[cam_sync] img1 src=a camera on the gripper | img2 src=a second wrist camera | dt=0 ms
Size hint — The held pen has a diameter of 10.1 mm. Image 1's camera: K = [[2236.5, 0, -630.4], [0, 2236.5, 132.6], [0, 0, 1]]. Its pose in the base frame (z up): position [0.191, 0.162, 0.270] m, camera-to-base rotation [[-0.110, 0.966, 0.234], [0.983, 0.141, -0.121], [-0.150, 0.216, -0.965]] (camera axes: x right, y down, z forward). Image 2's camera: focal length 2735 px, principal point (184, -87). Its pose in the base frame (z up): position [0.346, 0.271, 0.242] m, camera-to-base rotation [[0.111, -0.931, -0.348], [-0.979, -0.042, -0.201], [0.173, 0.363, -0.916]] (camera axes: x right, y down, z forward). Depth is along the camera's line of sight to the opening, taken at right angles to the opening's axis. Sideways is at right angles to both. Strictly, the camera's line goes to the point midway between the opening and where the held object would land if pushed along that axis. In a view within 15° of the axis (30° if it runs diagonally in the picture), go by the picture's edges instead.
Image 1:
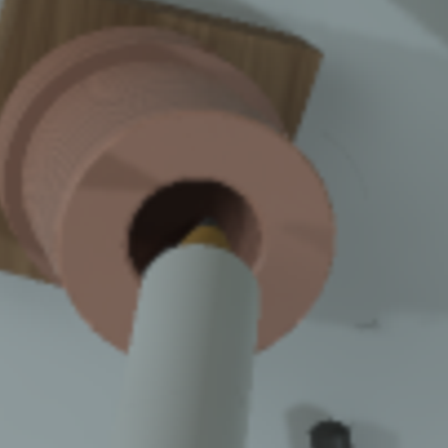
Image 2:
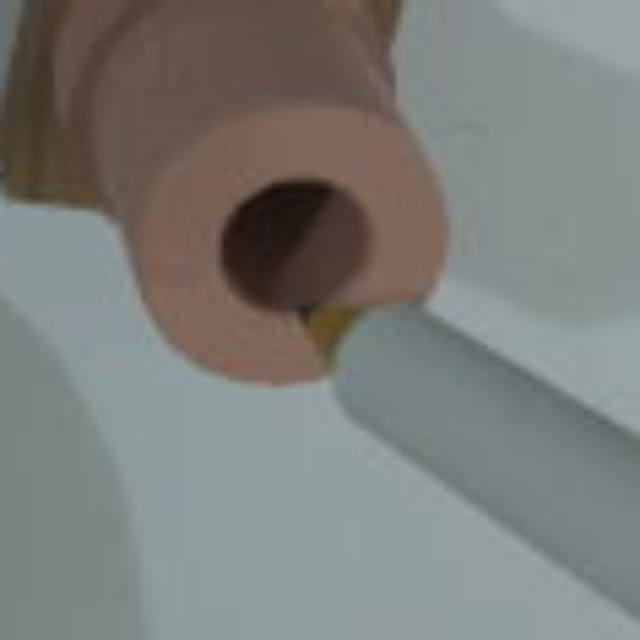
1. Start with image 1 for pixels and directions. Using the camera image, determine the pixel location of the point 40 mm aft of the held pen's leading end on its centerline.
(180, 430)
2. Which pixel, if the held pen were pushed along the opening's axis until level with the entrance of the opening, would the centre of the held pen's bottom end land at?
(201, 211)
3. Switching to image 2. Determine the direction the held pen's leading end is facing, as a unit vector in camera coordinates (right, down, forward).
[-0.40, -0.15, 0.90]
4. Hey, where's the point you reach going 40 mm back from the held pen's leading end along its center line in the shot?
(560, 475)
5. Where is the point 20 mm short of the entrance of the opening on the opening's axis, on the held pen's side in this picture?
(350, 375)
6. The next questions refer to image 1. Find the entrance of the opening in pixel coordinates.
(195, 242)
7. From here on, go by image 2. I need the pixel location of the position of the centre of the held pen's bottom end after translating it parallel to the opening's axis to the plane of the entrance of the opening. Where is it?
(291, 283)
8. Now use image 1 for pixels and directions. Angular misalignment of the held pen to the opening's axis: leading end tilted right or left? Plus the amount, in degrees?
Right, 14°
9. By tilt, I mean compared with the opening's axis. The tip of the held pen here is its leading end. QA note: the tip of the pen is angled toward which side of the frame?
Right
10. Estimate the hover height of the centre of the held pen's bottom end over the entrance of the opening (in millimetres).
4 mm
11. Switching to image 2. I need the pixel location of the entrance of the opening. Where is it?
(295, 250)
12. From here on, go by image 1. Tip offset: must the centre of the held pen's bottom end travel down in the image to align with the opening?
Yes
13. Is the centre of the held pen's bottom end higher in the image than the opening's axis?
Yes
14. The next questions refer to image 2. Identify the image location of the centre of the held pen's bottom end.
(302, 309)
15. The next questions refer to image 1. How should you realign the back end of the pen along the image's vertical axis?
Tilt it up
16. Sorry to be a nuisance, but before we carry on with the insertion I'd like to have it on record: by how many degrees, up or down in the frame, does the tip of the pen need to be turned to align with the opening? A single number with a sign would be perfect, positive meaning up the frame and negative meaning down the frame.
-11°
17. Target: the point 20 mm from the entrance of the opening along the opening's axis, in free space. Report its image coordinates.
(241, 300)
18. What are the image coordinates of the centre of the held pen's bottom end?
(210, 222)
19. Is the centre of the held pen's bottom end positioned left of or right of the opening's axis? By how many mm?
0 mm
